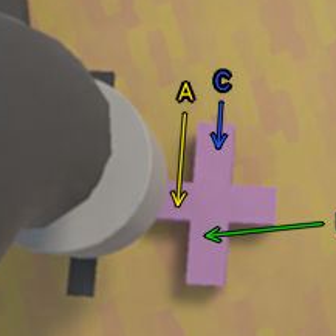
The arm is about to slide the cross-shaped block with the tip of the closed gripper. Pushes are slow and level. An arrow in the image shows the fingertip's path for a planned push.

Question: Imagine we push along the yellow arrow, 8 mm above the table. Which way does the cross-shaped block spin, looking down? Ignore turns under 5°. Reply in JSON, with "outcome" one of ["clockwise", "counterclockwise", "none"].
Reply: {"outcome": "counterclockwise"}
